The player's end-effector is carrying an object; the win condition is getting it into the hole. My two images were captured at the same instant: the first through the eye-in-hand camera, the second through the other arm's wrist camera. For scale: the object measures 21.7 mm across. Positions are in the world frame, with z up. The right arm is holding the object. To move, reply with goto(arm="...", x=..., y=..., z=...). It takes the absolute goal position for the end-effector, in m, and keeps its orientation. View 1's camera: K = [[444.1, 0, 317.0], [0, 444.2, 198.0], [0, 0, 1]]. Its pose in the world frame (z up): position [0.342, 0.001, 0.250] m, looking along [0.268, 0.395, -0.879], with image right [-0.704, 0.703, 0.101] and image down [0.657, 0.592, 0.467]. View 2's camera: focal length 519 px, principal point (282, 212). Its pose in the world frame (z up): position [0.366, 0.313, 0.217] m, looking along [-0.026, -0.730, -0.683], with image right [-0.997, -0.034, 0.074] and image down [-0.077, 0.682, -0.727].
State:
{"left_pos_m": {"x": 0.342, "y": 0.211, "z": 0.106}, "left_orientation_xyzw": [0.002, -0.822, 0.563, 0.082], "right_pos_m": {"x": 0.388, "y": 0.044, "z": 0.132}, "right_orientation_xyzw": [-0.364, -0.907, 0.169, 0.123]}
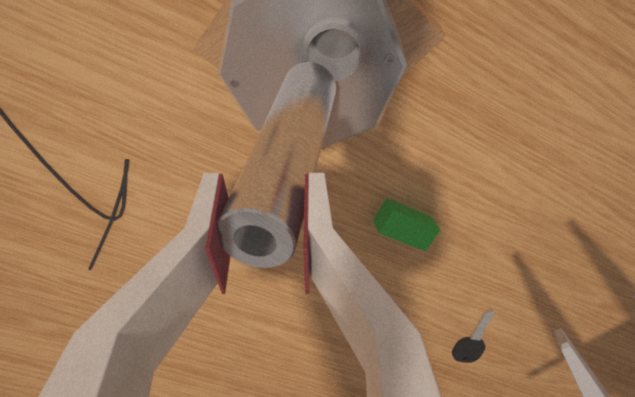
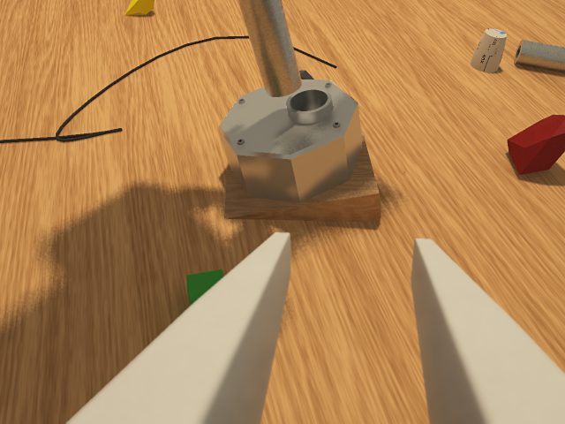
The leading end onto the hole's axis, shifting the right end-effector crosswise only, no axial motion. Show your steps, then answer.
Now at {"x": 0.388, "y": 0.044, "z": 0.132}
Move by {"x": -0.013, "y": 0.000, "z": 0.003}
x: 0.388 - 0.013 = 0.375
y: 0.044 + 0.000 = 0.044
z: 0.132 + 0.003 = 0.135
=> goto(arm="right", x=0.375, y=0.044, z=0.135)
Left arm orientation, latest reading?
[0.002, -0.822, 0.563, 0.082]
